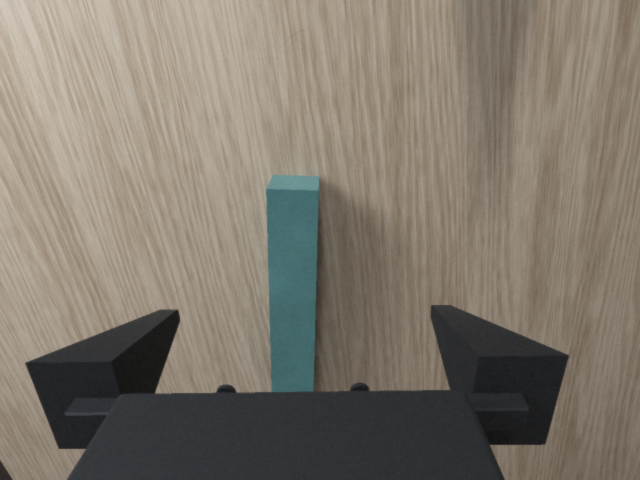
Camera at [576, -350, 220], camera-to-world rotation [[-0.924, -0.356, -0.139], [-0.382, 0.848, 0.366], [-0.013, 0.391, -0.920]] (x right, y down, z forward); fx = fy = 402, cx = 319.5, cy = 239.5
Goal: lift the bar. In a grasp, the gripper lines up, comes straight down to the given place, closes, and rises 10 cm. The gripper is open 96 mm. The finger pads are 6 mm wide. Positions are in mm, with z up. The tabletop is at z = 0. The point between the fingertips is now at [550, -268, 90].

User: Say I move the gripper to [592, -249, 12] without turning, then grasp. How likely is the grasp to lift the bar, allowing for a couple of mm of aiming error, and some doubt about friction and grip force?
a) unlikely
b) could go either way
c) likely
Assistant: b

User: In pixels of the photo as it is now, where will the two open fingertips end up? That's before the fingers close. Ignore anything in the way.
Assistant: [145, 239] and [315, 235]

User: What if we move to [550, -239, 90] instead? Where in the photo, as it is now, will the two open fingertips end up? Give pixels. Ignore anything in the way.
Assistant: [161, 369] and [396, 366]
